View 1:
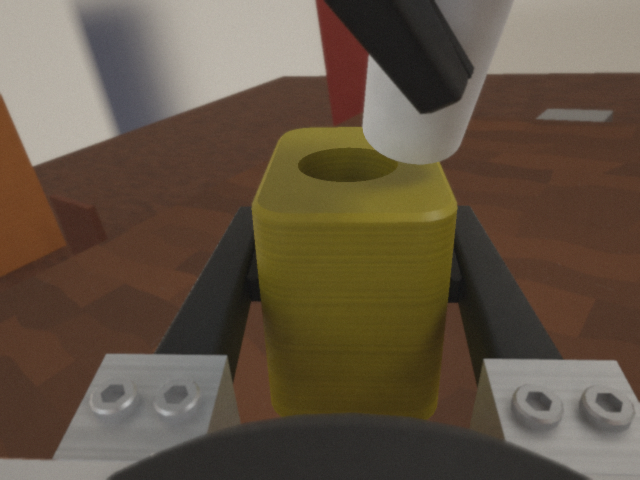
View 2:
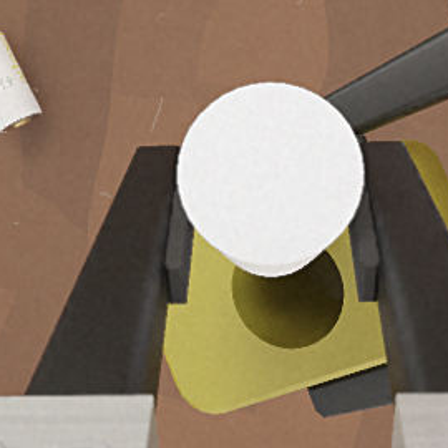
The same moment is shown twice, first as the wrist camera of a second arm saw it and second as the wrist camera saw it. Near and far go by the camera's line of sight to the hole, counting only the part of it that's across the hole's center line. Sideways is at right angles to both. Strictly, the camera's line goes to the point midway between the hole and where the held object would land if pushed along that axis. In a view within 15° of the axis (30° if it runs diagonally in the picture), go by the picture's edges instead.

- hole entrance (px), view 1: x=347, y=163
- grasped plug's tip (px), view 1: x=411, y=130
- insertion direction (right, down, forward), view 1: [0.03, 0.88, 0.47]
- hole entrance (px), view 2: x=286, y=290
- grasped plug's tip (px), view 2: x=270, y=219
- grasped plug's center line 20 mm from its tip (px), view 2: x=270, y=199
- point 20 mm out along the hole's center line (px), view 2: x=239, y=316
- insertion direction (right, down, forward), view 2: [0.38, -0.07, 0.92]
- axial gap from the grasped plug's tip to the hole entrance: 0.0078 m
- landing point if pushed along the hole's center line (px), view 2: x=287, y=213
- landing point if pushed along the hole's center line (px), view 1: x=409, y=172

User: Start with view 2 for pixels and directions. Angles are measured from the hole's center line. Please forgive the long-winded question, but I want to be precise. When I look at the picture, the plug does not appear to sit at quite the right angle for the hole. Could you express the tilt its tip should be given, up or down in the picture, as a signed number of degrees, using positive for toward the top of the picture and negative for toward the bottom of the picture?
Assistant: +4°

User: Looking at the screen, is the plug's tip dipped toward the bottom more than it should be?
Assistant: Yes

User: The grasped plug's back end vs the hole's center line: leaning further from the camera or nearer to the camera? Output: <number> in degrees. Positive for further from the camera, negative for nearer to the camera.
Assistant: -24

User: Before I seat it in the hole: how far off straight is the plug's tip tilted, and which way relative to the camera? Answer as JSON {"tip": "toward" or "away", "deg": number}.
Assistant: {"tip": "away", "deg": 24}

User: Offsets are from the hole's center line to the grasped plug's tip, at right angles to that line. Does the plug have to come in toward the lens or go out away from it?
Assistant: out

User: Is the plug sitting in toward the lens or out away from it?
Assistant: in

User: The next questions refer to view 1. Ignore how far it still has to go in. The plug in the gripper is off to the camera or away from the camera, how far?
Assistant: To the camera, 4.4 mm.

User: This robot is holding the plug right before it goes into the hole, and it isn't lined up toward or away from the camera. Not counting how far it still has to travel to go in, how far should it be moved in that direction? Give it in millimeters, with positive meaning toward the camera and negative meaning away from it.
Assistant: -4.4 mm
